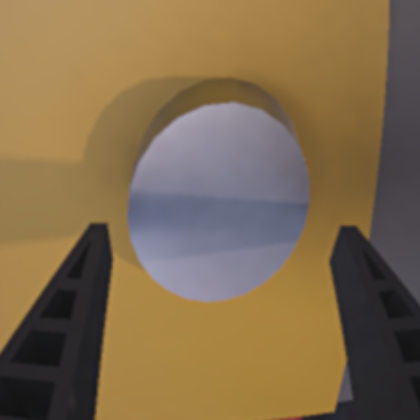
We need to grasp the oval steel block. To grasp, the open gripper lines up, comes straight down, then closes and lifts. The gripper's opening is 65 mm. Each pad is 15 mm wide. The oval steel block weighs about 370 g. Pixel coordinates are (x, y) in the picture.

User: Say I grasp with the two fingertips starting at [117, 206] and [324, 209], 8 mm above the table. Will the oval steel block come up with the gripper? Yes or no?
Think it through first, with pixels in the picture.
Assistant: Way in: clear.
The fingers overlap it by 5 mm from their tips.
Width at the pads: 53 mm
Once gripped, the pads press on it head-on.
Weight: about 370 g
Center of mass: [216, 206], 1 mm horizontally from the middle of where it's gripped
The pads can hold that.
Answer: Yes
